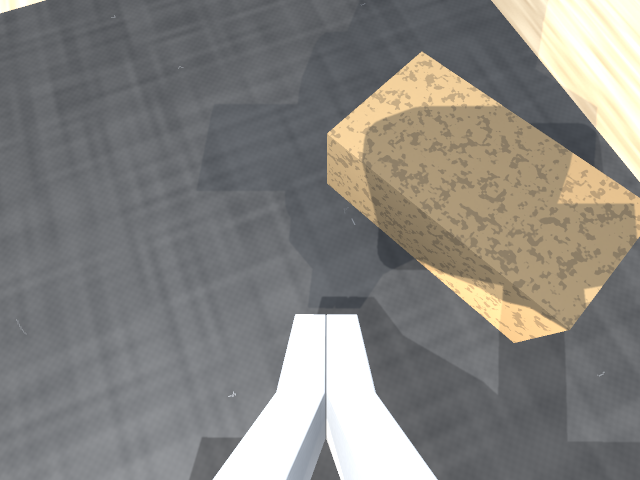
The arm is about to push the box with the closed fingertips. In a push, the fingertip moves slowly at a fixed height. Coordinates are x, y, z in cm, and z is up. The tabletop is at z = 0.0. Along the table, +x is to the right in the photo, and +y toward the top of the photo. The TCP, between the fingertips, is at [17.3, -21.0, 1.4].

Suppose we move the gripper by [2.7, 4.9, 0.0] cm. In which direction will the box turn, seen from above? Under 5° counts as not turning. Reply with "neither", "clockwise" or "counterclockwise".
clockwise

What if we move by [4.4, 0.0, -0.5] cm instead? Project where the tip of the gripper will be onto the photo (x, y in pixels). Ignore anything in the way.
[485, 338]

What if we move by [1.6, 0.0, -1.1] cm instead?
[381, 341]
